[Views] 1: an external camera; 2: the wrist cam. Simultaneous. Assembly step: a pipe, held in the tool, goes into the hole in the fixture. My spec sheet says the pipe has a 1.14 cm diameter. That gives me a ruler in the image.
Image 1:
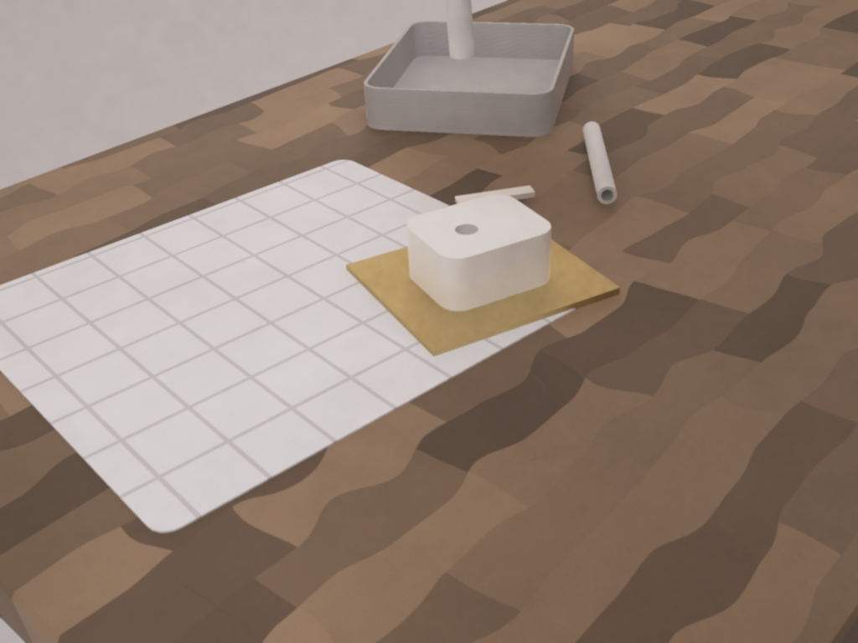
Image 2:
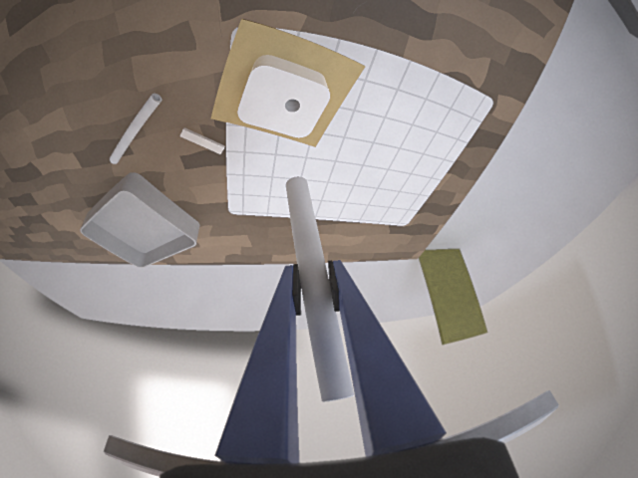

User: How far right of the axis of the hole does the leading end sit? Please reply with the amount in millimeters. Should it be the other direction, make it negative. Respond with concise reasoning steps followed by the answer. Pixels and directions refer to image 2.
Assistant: Leading end at [296, 184], hole at [292, 105]
Gap along the axis ≈ 89.4 mm
Pushed straight in, it lands at [292, 105]
Its miss has a component of 0.1 px right
Scale that way ≈ 1.3 px/mm
Offset = 0.1 / 1.3 = 0.1 mm
Answer: 0.1
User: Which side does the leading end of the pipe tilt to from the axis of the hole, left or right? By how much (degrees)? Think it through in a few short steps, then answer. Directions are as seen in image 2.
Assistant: Leading end at [296, 184]
50 mm back along its center line: [312, 271]
If it were straight, that would be at [302, 272]
The difference has a component of 10.4 px right
At about 2.47 px/mm, that's 10.4 / 2.47 = 4.2 mm
Its rear end leans asin(4.2 / 50) = 5° that way, so its leading end points left
Answer: 5° left
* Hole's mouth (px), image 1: [466, 229]
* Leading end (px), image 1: [462, 54]
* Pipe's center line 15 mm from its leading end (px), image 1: [459, 22]
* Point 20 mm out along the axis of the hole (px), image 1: [465, 193]
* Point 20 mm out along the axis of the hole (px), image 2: [293, 118]
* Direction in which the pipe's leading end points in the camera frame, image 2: [-0.18, -0.83, 0.53]
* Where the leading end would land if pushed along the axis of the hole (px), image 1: [466, 229]
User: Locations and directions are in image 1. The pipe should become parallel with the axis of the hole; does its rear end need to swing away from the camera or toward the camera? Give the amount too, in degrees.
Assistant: 4° away
